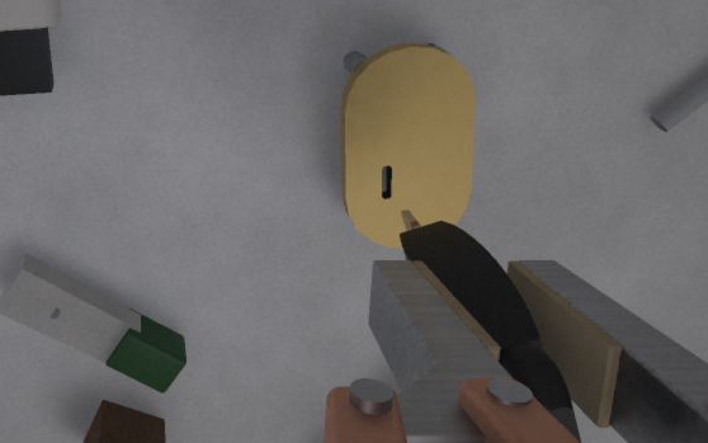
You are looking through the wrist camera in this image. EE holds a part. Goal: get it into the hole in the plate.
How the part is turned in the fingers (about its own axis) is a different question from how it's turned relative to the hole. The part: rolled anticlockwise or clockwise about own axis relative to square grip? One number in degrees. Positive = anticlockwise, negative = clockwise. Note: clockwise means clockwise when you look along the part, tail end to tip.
+21
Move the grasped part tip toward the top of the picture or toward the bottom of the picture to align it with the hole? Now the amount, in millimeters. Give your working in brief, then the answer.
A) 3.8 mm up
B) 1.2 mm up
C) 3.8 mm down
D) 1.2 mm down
Tip at (405, 219), hole at (386, 182)
Gap along the axis ≈ 16.5 mm
Pushed straight in, it lands at (380, 187)
Its miss has a component of 4.8 px toward the bottom of the picture
Scale that way ≈ 4.05 px/mm
Offset = 4.8 / 4.05 = 1.2 mm
Final answer: B
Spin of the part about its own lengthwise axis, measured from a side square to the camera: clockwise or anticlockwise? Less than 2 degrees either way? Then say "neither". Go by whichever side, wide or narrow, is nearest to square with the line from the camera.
Clockwise
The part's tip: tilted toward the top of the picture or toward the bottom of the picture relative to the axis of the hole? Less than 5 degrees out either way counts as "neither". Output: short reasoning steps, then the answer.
Tip at (405, 219)
50 mm back along its center line: (516, 370)
If it were straight, that would be at (525, 377)
The difference has a component of 7.7 px toward the top of the picture
At about 5.97 px/mm, that's 7.7 / 5.97 = 1.3 mm
Its tail end leans asin(1.3 / 50) = 1° that way, so its tip points toward the bottom of the picture
Final answer: neither
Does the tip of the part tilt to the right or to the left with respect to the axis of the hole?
Right
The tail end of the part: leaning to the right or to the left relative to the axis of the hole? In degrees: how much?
2 degrees left
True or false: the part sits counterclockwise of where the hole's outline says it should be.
True.
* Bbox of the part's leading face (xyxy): [400, 210, 409, 229]
